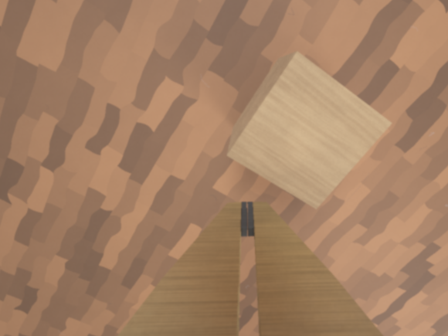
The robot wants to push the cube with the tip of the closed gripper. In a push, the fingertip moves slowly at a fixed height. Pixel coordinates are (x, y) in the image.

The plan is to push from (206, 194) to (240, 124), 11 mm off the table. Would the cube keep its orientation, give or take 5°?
No

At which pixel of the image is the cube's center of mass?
(295, 125)

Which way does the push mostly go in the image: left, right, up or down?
up
